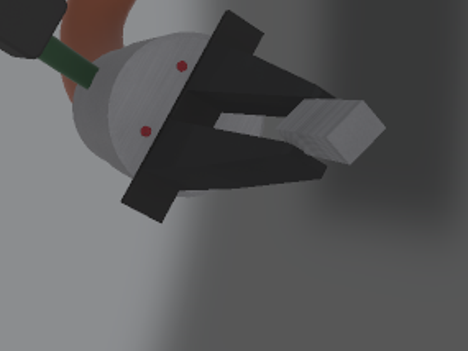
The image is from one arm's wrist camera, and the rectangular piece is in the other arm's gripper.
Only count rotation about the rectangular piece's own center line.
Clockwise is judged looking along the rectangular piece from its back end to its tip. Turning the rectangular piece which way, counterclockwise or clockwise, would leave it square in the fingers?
Clockwise
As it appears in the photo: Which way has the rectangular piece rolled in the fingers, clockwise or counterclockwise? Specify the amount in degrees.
Clockwise, 17°
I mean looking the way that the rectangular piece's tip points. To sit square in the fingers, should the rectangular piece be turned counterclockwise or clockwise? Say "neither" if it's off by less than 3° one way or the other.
Clockwise
